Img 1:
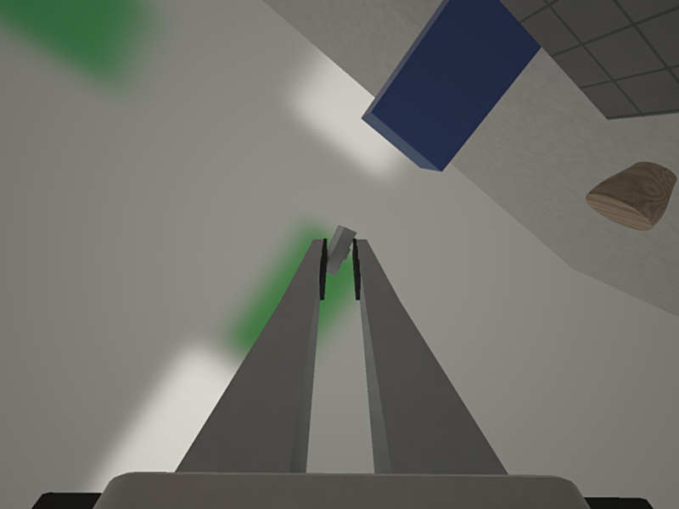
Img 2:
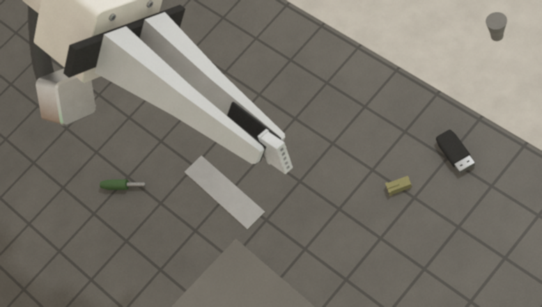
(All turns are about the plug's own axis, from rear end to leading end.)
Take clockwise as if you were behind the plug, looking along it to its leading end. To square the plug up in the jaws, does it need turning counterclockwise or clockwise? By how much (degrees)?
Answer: Counterclockwise, 27 deg

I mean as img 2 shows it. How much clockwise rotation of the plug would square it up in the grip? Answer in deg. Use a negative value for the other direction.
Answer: 27

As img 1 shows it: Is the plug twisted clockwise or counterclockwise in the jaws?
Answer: Clockwise
